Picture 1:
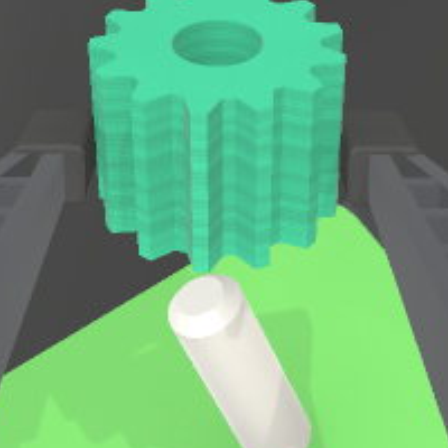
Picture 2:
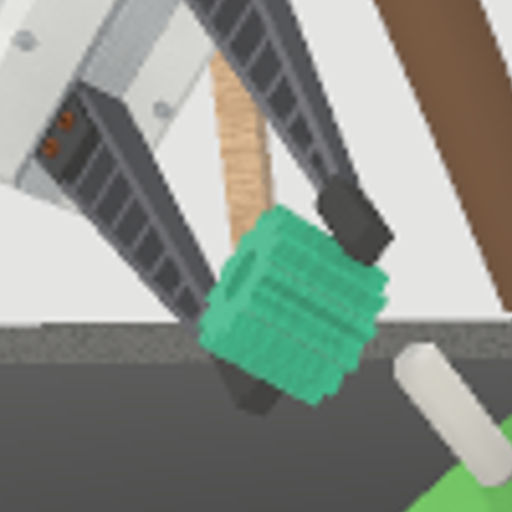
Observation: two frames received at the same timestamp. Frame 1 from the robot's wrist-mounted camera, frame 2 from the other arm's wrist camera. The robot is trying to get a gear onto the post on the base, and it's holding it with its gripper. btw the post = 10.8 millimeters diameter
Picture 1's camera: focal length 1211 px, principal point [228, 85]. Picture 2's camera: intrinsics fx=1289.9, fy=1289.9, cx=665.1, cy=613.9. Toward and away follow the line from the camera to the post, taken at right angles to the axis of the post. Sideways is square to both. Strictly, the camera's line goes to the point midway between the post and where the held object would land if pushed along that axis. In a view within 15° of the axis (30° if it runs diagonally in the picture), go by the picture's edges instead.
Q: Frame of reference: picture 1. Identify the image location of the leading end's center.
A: [218, 193]

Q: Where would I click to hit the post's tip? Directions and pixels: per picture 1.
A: [199, 295]

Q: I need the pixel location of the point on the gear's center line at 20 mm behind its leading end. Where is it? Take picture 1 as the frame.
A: [217, 63]

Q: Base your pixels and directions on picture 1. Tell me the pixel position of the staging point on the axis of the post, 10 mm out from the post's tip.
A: [173, 247]

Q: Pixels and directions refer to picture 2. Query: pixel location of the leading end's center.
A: [344, 336]

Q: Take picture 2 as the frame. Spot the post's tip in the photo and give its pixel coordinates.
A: [408, 353]

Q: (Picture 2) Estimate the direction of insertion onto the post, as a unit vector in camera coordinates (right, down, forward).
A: [0.48, 0.65, 0.58]

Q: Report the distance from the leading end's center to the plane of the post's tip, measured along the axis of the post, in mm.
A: 12.1 mm

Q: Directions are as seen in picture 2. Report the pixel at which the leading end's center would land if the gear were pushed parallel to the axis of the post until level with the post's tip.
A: [381, 382]

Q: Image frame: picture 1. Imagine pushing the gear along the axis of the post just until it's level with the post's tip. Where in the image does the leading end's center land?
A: [248, 253]

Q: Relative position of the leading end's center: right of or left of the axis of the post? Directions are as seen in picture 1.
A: right

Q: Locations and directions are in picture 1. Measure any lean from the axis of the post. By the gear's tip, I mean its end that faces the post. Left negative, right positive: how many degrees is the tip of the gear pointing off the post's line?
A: -20°

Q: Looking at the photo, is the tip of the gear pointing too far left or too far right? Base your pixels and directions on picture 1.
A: It's pointing too far left.

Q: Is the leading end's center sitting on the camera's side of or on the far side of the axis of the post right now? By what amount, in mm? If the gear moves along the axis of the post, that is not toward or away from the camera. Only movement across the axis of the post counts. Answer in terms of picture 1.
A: far side, 2.7 mm

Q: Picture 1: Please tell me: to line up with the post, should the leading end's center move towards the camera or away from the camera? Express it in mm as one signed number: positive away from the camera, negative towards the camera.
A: -2.7

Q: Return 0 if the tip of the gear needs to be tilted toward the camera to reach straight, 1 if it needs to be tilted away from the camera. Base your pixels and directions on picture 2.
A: 0

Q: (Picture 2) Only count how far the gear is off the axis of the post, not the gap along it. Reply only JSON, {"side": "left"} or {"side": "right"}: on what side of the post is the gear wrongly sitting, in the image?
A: {"side": "left"}

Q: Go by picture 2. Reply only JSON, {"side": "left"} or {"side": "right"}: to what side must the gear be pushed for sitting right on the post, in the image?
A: {"side": "right"}
